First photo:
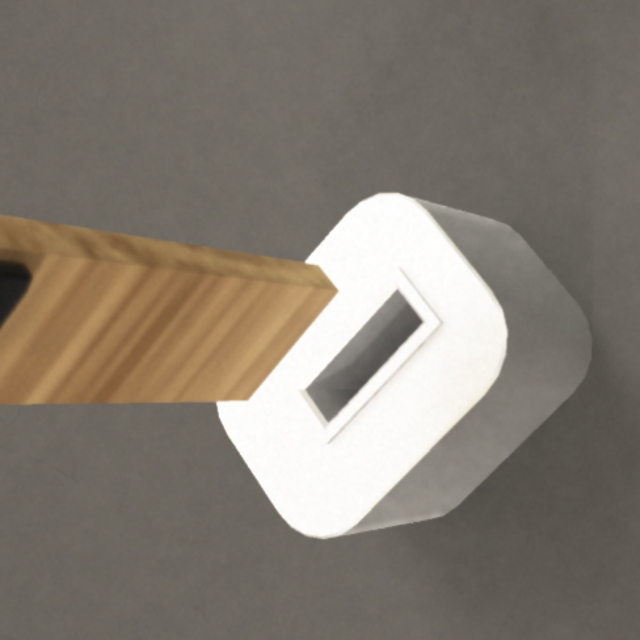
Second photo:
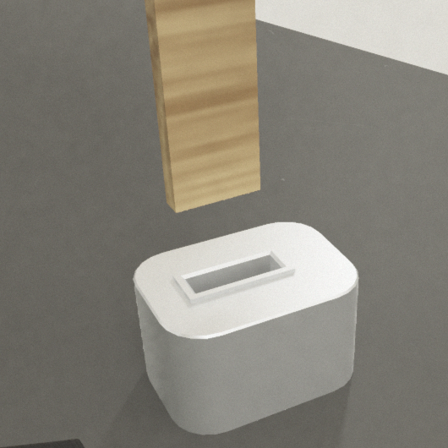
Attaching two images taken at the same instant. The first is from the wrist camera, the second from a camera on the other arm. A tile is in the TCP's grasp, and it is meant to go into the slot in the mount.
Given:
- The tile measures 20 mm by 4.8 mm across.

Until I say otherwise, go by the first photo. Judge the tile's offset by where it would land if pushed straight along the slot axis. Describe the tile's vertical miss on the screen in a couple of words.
Too far up
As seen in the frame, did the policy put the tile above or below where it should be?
Above
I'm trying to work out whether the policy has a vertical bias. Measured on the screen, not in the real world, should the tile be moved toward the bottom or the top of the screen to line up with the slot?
Bottom
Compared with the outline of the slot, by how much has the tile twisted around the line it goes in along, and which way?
Anticlockwise, 2.2°.
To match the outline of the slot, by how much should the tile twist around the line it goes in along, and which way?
Clockwise, 2.2°.
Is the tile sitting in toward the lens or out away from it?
in
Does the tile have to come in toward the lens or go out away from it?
out
